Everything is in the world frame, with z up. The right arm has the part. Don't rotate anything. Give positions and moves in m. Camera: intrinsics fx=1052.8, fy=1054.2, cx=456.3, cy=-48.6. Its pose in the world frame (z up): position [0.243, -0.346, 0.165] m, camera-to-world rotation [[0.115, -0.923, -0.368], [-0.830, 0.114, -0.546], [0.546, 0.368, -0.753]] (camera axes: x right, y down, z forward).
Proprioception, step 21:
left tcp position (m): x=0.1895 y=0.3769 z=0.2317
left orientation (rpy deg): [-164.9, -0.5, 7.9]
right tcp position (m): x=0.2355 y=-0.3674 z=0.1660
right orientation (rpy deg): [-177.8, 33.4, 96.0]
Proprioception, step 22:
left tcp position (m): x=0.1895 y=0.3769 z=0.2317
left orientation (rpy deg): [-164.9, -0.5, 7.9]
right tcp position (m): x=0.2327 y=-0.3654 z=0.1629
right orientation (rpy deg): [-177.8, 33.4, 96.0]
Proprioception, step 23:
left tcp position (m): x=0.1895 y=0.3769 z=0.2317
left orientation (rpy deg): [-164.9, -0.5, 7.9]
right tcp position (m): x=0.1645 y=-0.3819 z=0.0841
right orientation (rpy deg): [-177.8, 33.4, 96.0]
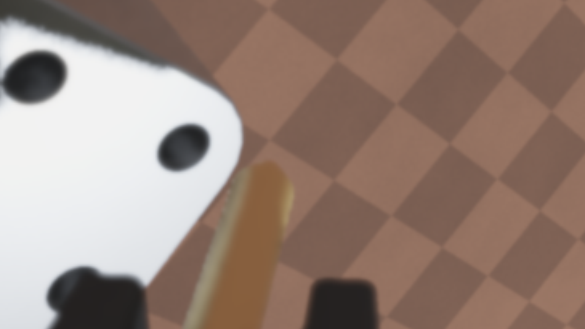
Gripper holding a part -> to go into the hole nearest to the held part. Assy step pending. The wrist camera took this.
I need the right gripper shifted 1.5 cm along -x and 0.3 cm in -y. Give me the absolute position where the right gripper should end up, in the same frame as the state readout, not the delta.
x=0.1495 y=-0.3849 z=0.0841

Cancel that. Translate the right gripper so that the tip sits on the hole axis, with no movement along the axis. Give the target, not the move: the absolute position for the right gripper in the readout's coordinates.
x=0.1578 y=-0.3778 z=0.0841
